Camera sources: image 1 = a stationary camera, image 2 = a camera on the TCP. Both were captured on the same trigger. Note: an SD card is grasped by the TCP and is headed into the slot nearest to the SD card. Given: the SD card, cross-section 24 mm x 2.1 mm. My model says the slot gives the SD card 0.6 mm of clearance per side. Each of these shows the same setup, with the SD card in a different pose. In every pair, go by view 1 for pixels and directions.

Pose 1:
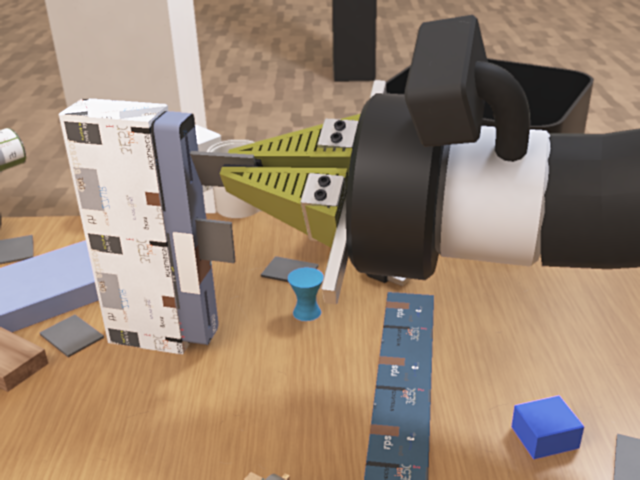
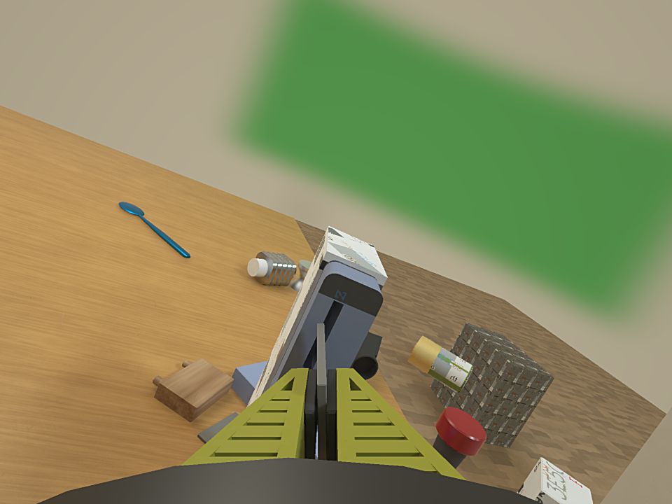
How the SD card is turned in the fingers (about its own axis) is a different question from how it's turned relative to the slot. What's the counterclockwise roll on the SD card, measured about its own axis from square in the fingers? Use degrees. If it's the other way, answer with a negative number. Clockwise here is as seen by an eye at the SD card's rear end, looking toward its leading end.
0
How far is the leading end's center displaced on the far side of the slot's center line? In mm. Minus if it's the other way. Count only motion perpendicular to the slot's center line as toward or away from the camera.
+4.5
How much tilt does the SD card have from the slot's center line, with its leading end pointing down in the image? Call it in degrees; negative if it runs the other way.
+1
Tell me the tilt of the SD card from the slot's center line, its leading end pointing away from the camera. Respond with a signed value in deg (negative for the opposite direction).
-2
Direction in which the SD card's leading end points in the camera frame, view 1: [-0.98, -0.08, 0.19]

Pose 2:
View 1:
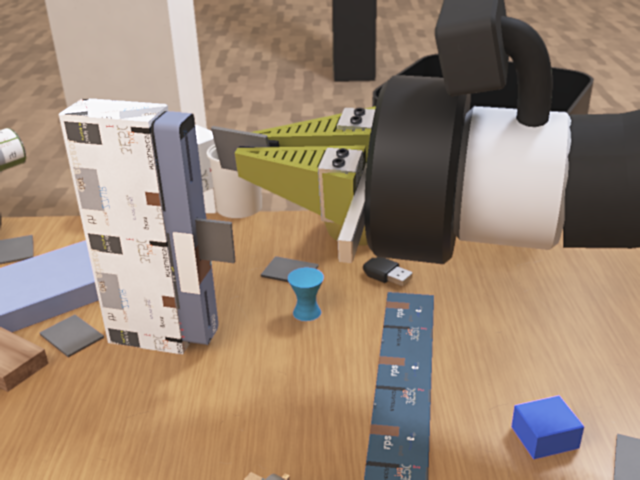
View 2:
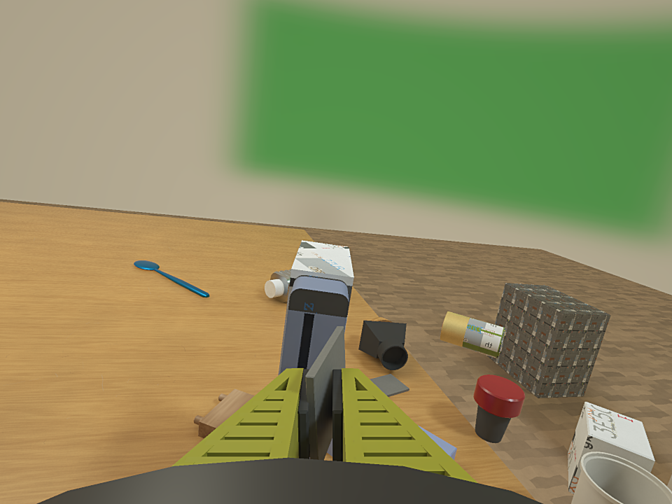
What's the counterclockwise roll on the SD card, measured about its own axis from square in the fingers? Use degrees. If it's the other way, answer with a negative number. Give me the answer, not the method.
+2
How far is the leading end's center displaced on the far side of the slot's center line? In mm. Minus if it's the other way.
+9.9
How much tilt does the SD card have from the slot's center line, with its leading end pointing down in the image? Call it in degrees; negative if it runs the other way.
-5
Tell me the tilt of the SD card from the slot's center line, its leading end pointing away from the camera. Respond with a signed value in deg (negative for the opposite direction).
+13
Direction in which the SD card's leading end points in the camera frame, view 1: [-0.88, -0.20, 0.43]

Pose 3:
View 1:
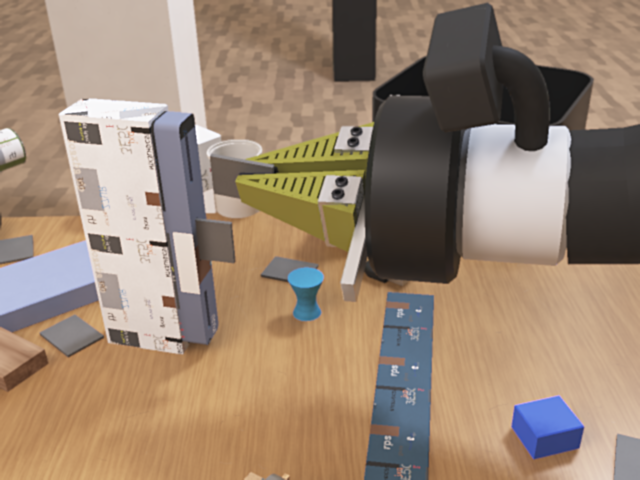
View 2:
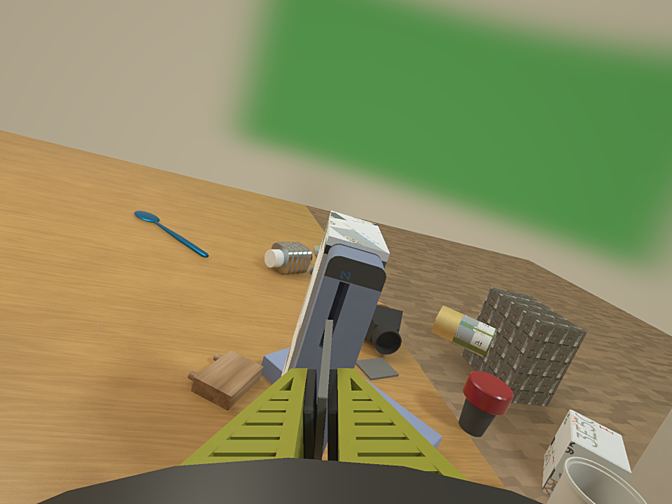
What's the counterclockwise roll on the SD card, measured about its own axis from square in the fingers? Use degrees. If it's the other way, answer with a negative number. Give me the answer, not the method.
-4
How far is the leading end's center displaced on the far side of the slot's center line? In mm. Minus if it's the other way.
+3.1
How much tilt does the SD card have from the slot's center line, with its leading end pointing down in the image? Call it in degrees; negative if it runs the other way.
-5
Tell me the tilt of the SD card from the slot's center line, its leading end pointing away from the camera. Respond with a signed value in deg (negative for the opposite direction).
-3
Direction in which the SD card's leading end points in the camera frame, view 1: [-0.97, -0.19, 0.17]

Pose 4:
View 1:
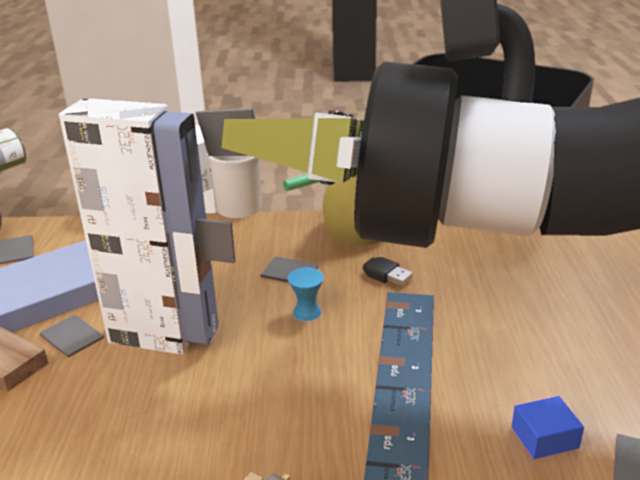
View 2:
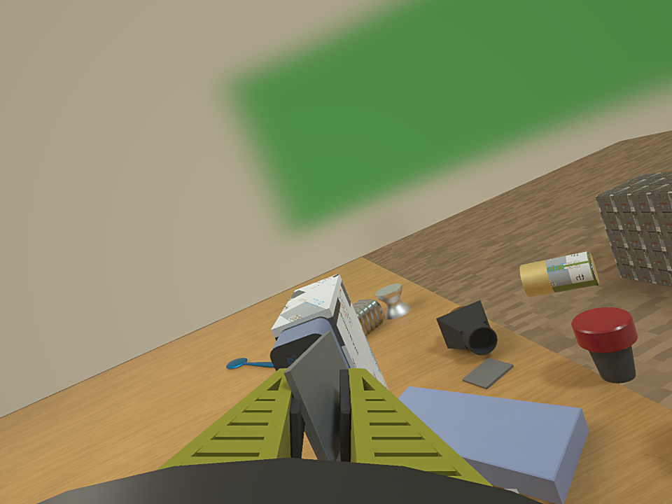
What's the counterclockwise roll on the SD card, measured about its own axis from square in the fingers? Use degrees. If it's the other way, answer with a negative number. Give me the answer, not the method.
+24
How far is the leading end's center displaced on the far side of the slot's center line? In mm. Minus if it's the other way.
+9.4
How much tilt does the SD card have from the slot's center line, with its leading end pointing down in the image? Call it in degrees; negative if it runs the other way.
+5
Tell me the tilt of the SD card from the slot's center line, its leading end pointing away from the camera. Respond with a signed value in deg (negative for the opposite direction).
+12
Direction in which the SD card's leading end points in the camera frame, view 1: [-0.91, -0.03, 0.42]
